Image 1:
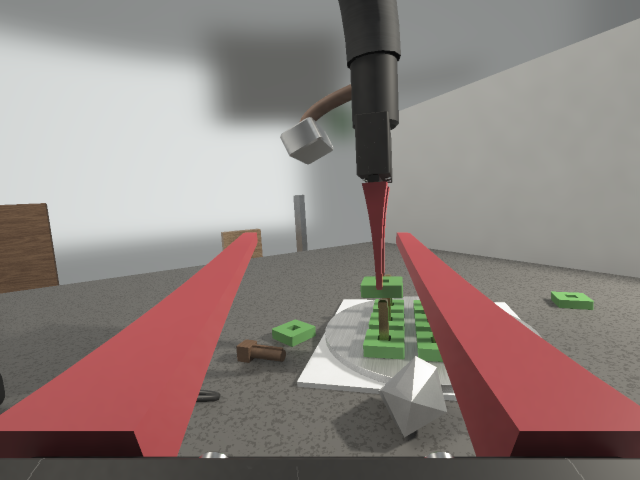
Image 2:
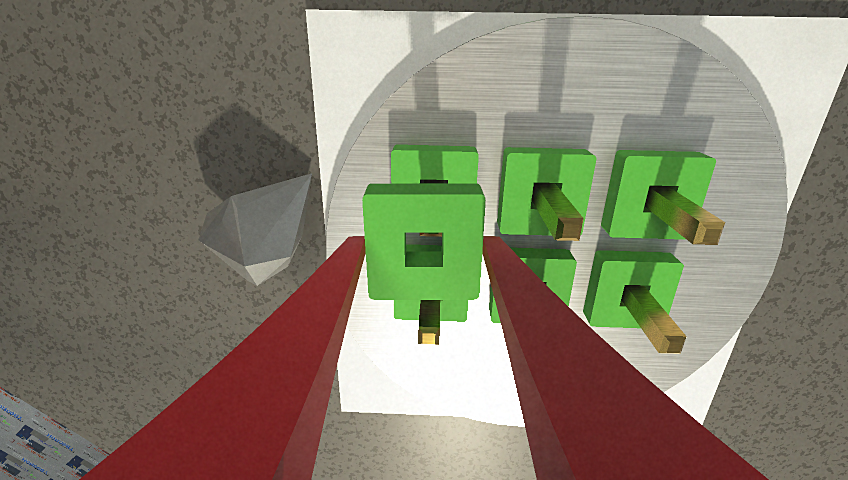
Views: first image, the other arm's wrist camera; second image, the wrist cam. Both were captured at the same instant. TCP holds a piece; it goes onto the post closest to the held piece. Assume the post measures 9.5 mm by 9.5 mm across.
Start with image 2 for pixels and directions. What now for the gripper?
Swing the piece's tail end 2 degrees left, pivoting on its leading end. Move the piece 2.7 mm right. Then push it straight on.
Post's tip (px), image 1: x=383, y=299
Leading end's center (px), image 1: x=382, y=292
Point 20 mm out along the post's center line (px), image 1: x=382, y=280
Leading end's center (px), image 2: x=423, y=235
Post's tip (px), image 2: x=431, y=227
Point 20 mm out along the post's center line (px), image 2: x=430, y=250
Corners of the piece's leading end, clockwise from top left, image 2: x=366, y=183, x=481, y=183, x=475, y=282, x=372, y=282
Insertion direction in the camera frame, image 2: [0.04, -0.42, 0.91]
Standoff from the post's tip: 7.7 mm
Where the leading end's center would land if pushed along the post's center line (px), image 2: x=424, y=227
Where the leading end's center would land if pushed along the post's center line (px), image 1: x=382, y=300
